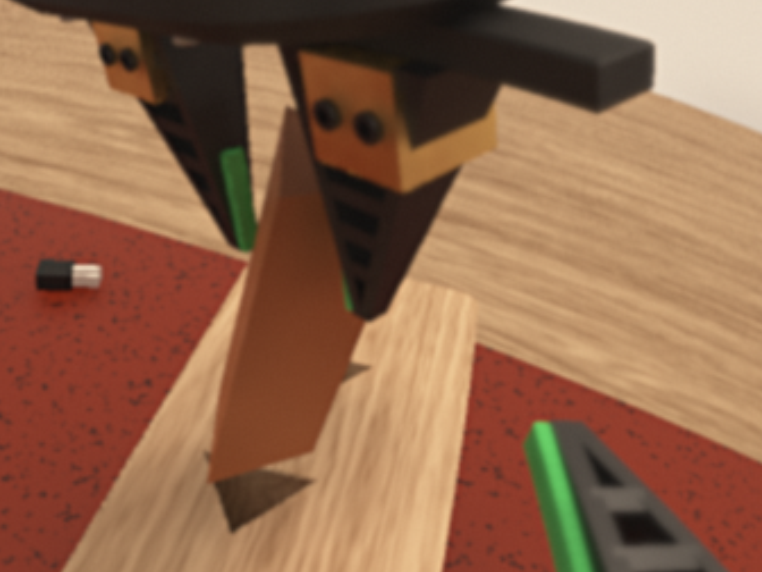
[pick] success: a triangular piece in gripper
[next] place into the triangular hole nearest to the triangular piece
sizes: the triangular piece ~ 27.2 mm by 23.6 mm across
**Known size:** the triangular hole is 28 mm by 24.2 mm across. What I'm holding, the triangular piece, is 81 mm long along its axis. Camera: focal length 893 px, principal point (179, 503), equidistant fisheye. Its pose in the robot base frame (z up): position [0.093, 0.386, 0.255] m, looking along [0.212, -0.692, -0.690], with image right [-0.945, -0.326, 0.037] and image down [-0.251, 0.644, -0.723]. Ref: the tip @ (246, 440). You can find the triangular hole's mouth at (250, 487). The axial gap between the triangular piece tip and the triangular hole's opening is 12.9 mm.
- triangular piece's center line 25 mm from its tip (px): (267, 371)
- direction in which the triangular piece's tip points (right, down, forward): [-0.11, 0.51, 0.85]
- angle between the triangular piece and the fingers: 23°
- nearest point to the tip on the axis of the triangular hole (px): (255, 445)
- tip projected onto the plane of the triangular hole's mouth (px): (241, 482)

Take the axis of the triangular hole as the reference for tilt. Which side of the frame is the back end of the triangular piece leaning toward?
Right

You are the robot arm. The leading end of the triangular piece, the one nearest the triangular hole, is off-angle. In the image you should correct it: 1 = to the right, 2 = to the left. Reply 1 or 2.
1

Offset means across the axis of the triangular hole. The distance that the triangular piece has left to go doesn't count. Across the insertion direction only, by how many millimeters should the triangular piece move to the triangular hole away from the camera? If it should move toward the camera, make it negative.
-1 mm

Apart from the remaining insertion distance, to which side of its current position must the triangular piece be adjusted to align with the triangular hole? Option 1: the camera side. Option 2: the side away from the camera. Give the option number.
1

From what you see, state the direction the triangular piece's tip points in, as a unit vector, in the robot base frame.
[0.16, -0.22, -0.96]

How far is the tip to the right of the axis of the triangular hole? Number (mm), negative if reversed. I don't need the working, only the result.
-2

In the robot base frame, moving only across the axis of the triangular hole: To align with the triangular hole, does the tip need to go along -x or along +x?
-x

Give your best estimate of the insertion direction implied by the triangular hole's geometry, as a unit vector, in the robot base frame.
[0.00, 0.00, -1.00]

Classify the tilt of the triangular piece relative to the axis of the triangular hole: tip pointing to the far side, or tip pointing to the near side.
far side

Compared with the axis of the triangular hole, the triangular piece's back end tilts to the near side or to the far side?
near side

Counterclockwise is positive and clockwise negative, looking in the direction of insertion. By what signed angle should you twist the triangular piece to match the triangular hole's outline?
+17°

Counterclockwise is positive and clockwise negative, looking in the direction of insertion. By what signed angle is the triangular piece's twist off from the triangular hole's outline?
-17°

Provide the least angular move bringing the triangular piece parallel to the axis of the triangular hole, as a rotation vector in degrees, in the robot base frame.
[13, 9, 0]
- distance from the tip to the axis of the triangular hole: 3 mm
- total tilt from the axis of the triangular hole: 16°
